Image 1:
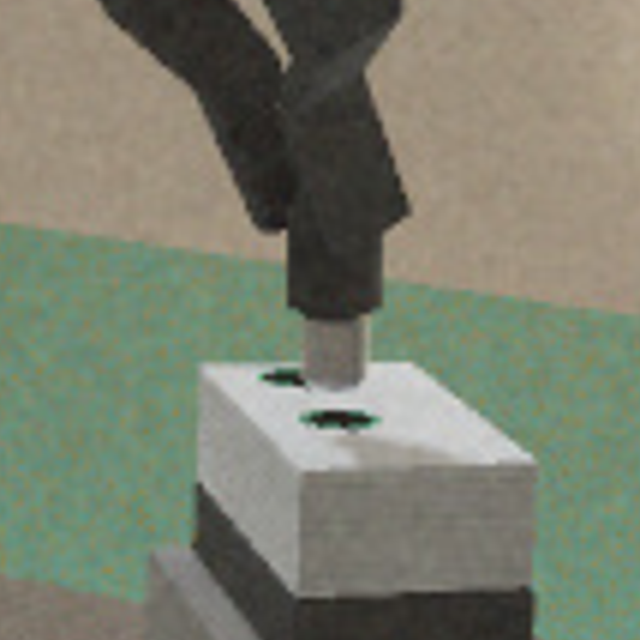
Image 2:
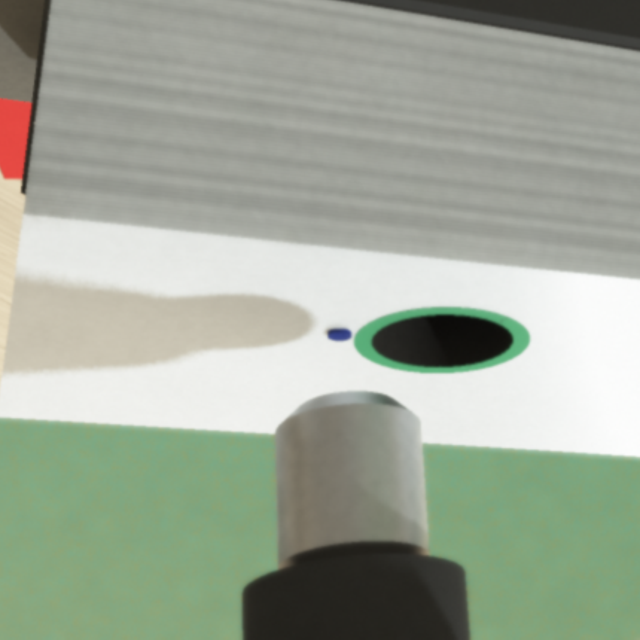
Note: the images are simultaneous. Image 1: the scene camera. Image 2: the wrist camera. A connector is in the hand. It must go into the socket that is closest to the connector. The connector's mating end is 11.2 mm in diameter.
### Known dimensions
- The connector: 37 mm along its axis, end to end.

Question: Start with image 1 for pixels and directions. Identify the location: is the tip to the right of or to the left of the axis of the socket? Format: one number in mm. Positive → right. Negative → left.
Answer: -1.1
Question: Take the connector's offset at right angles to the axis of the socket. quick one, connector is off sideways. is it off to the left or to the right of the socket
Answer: to the left
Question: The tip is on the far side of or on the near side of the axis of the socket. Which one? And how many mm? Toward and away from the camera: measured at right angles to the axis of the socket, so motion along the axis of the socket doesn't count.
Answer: 9.4 mm to the near side
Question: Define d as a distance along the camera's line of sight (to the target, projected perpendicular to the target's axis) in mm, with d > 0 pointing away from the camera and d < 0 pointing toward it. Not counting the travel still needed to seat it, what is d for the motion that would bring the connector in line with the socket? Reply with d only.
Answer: 9.4
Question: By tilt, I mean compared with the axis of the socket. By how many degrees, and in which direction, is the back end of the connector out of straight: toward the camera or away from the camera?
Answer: 3°, away from the camera
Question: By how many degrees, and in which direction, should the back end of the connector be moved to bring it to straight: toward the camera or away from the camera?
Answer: 3°, toward the camera
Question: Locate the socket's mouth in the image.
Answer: (340, 419)
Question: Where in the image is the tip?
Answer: (334, 387)
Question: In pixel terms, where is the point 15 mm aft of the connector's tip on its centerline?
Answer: (334, 302)
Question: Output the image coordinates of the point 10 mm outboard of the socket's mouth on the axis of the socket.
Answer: (342, 364)
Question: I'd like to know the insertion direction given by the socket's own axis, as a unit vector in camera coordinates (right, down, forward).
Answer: [-0.04, 0.98, 0.20]
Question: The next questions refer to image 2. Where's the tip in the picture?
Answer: (347, 408)
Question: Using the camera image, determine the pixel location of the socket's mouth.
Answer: (442, 341)
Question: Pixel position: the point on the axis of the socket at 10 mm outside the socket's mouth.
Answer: (443, 453)
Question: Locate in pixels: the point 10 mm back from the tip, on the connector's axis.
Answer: (353, 532)
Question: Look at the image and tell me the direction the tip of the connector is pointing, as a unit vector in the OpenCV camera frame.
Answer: [-0.14, -0.88, 0.45]
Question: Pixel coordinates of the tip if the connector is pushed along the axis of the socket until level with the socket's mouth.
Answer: (350, 316)
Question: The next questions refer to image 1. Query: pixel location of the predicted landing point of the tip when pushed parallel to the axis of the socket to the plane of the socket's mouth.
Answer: (333, 431)
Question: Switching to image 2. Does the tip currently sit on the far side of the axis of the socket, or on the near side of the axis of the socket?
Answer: near side
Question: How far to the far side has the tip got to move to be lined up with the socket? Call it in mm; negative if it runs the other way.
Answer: +5.5
